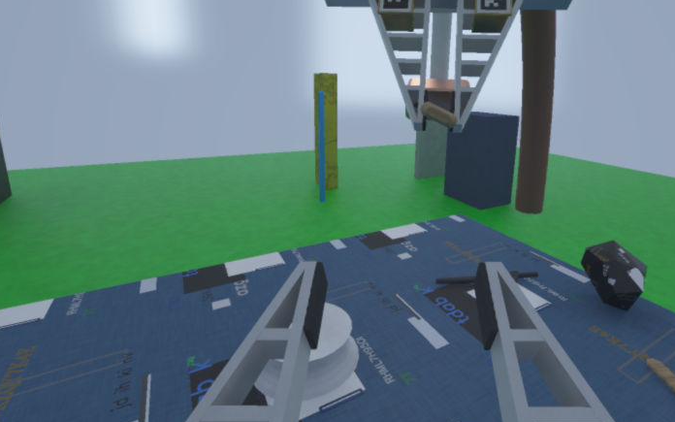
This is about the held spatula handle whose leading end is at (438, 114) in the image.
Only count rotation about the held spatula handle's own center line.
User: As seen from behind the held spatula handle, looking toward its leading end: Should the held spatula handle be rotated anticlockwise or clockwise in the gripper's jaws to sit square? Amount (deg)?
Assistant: 24° clockwise
